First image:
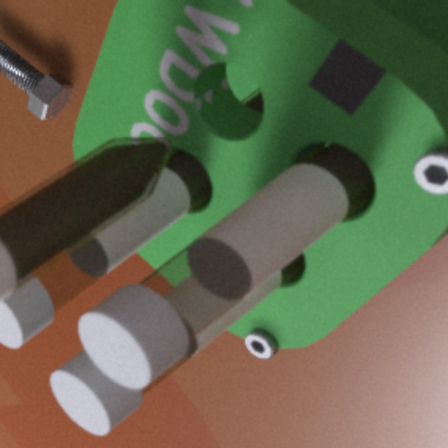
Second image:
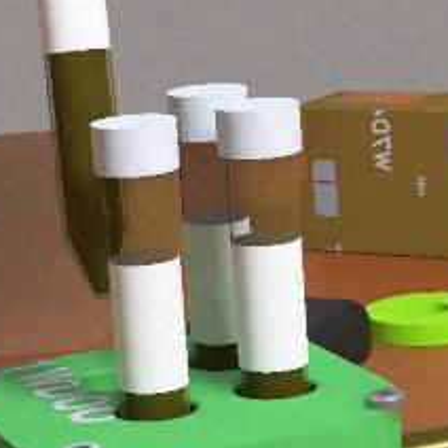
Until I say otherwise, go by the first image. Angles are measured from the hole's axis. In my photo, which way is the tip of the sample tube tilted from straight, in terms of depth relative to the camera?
Away from the camera
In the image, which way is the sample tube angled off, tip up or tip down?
Tip down
